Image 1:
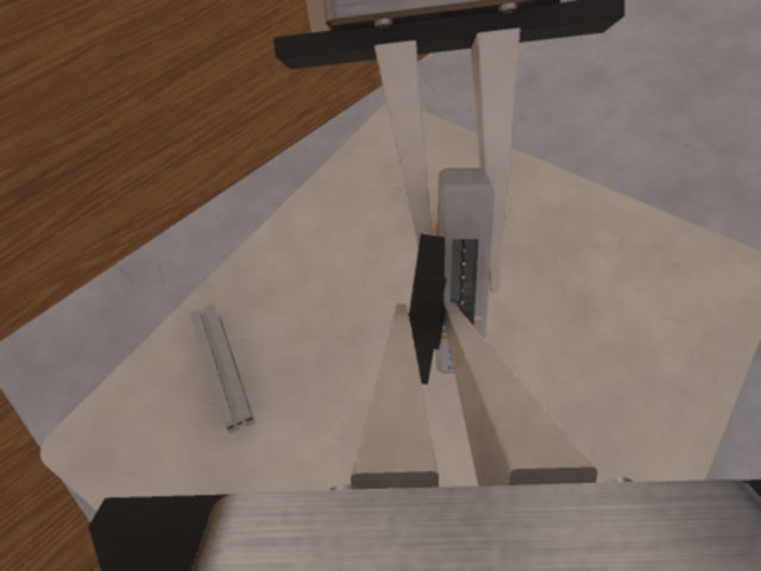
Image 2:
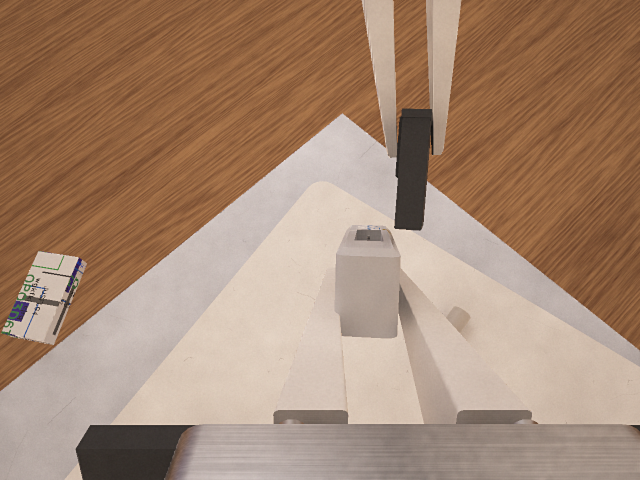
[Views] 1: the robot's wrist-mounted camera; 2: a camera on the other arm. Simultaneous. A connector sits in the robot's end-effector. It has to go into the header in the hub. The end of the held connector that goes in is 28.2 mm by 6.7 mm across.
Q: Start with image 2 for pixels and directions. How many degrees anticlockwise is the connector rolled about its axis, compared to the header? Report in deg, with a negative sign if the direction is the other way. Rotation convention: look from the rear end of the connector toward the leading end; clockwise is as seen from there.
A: -7
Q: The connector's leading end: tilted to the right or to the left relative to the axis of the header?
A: Left
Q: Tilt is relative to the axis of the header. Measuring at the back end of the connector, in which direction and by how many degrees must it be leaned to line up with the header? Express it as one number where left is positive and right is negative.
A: +2°
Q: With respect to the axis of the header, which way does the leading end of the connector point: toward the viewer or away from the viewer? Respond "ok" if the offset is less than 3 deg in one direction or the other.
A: ok
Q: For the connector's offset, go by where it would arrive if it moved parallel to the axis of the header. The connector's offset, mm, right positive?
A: 11.3 mm
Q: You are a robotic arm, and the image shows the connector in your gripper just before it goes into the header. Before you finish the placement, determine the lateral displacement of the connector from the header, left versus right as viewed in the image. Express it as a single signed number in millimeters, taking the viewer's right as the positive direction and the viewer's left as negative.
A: +11.3 mm
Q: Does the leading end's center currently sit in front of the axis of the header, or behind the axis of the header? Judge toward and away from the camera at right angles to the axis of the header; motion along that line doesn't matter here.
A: In front
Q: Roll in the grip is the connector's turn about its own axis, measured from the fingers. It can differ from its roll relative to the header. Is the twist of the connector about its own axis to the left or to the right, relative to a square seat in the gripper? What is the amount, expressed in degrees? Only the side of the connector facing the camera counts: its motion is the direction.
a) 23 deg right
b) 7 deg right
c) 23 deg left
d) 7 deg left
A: d
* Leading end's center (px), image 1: (425, 280)
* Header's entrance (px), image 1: (463, 285)
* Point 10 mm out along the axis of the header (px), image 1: (465, 300)
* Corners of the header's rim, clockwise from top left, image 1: (452, 239), (478, 239), (473, 329), (449, 328)
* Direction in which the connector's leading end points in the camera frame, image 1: [0.09, -0.46, 0.89]
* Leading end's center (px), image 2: (410, 227)
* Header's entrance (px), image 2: (369, 234)
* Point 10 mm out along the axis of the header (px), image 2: (370, 199)
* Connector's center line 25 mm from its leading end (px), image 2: (417, 135)
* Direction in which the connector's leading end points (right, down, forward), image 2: [-0.06, 0.99, 0.09]
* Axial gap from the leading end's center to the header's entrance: 2.8 mm
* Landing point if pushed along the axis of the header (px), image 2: (409, 237)
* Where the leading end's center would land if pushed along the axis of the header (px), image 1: (425, 276)
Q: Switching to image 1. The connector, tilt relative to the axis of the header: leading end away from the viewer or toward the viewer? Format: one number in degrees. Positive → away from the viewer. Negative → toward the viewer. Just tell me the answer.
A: -2
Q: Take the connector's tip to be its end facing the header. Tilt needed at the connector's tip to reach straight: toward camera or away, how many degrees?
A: Away, 2°
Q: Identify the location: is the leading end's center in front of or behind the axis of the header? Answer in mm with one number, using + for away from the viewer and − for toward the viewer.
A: -4.1
